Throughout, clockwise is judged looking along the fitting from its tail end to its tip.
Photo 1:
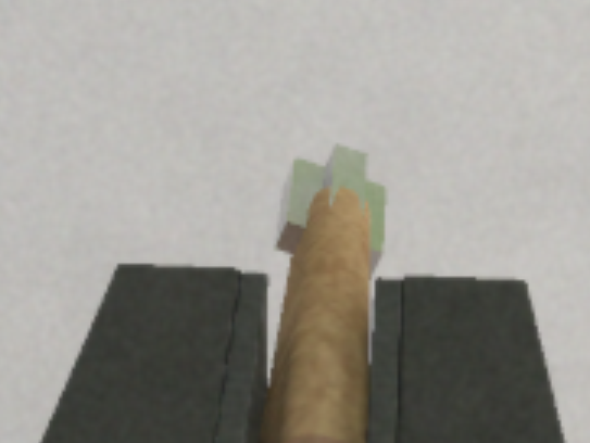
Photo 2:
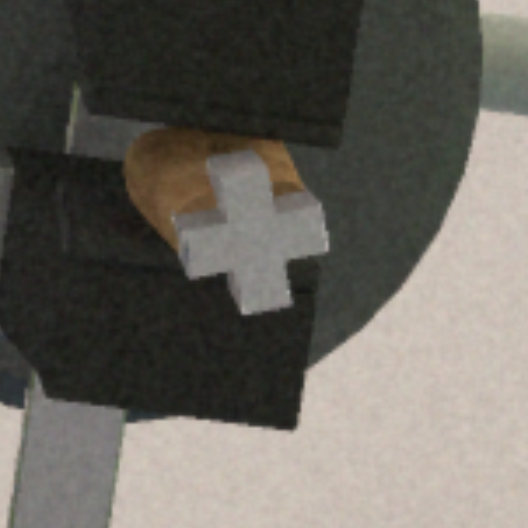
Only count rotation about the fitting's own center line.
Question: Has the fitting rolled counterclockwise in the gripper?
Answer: No
